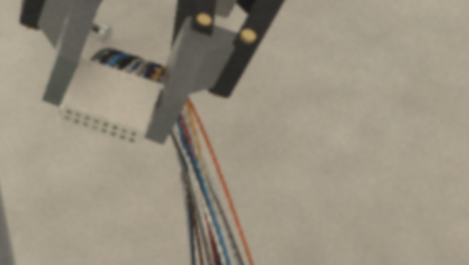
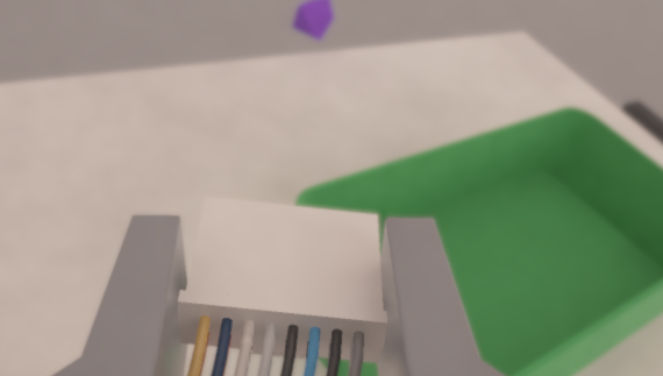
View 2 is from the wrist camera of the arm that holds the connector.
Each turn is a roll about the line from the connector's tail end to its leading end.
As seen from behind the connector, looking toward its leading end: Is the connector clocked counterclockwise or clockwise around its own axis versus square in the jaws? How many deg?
Clockwise, 5 degrees
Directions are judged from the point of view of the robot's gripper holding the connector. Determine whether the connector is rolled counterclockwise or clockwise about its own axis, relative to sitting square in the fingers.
Clockwise
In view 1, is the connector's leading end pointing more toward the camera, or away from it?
Toward
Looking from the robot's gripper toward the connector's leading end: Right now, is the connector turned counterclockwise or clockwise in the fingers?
Clockwise
